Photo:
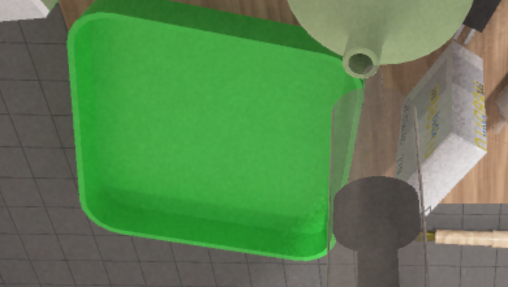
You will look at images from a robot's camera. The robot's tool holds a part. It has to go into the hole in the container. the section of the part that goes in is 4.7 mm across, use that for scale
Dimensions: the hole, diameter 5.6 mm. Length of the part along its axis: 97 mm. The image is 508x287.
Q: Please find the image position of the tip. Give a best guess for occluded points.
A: [373, 71]

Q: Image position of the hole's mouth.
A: [360, 64]

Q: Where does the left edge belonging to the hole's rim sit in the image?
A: [348, 61]

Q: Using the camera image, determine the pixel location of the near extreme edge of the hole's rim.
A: [362, 53]

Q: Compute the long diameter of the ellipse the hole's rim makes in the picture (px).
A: 25

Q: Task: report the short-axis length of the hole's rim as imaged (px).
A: 21

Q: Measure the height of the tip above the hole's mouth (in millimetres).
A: 5.9

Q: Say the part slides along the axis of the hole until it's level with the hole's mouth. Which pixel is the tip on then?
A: [375, 57]

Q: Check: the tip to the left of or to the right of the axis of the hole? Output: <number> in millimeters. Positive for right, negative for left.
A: 3.0

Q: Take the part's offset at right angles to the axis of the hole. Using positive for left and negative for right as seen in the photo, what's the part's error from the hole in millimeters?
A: -3.0 mm

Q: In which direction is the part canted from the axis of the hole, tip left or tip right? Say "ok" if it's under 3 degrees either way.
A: Left

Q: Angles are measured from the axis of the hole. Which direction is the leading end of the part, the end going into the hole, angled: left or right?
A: left

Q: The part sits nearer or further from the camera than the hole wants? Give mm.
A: Nearer, 2.6 mm.

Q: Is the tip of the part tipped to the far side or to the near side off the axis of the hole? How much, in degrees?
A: 11 degrees to the near side

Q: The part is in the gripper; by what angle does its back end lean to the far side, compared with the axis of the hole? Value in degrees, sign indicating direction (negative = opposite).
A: 11

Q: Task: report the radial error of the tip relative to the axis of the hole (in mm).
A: 4.0
